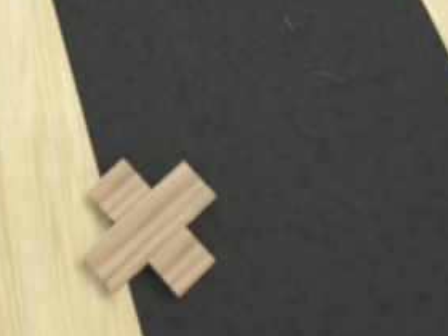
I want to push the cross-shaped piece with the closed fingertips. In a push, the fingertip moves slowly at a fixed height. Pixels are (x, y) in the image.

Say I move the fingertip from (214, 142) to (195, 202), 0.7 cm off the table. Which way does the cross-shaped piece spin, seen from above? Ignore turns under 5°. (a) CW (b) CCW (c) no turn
a
